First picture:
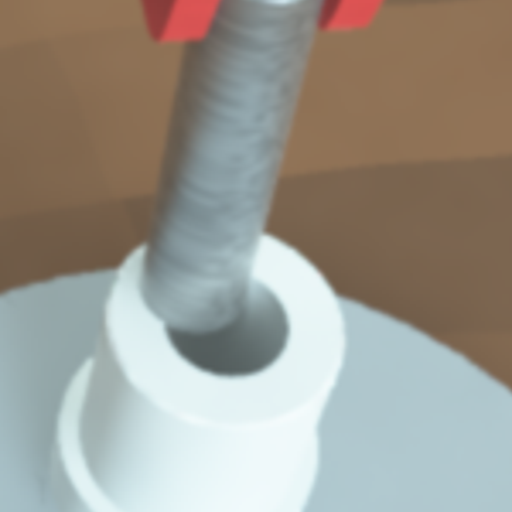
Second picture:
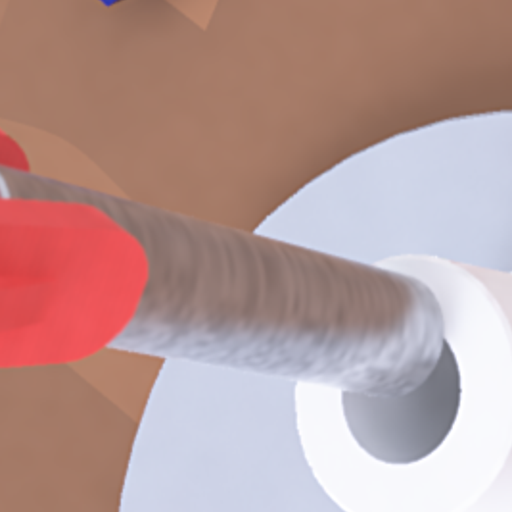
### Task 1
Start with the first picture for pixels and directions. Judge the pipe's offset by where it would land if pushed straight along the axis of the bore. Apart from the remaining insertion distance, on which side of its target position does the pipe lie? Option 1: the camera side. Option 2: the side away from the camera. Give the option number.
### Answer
2

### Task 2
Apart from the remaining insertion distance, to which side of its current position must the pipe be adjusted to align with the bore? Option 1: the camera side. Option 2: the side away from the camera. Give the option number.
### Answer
1

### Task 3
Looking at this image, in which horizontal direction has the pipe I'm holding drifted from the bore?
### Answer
To the left.

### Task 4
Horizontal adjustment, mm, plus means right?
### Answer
4 mm

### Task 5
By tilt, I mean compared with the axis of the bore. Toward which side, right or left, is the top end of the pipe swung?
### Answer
left

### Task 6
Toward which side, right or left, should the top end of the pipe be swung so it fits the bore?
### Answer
right

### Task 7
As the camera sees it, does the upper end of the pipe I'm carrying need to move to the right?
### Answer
Yes
